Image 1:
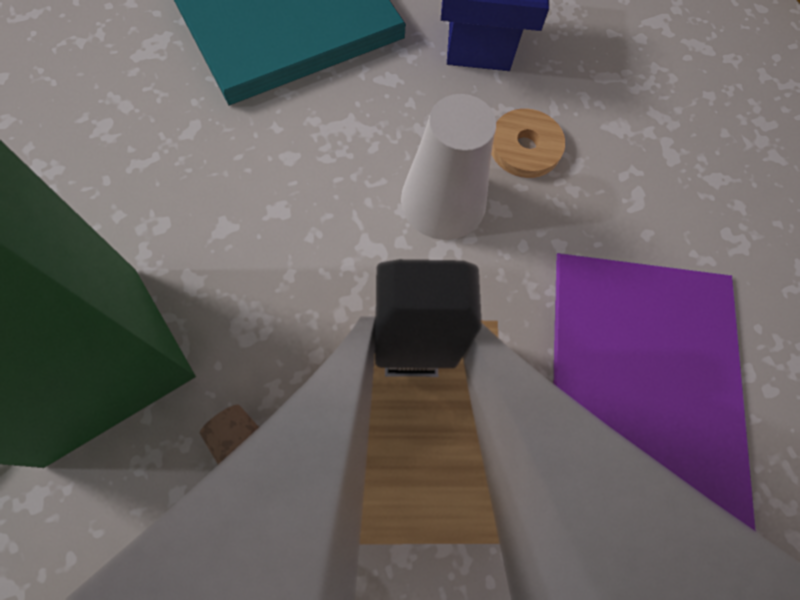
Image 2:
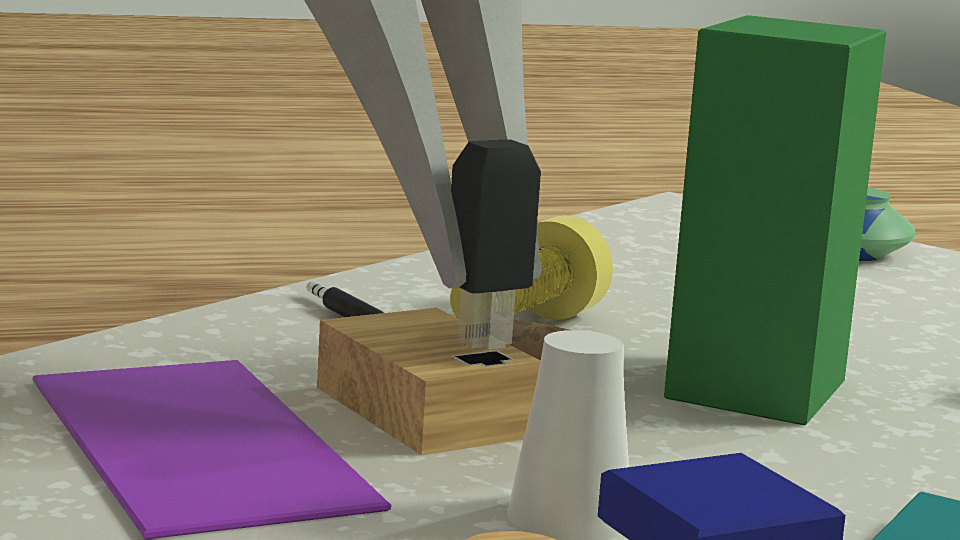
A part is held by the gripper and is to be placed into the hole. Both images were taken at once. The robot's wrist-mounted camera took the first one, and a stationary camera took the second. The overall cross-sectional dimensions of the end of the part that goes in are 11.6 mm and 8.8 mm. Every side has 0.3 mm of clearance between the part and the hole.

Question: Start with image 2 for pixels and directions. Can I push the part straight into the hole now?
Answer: Yes. It's lined up and straight, so guide it straight in.
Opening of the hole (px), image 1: [411, 360]
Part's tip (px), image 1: [411, 356]
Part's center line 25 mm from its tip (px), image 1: [419, 327]
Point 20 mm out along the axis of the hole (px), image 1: [417, 339]
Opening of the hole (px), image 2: [483, 357]
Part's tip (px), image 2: [484, 343]
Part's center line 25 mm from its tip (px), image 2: [491, 245]
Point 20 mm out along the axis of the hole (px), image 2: [488, 279]
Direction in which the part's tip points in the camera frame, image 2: [-0.07, 0.97, 0.25]
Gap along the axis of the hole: 4 mm
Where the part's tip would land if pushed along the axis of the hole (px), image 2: [483, 357]
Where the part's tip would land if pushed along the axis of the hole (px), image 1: [410, 360]
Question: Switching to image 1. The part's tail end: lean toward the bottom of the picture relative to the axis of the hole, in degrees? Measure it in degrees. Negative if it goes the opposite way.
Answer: 0
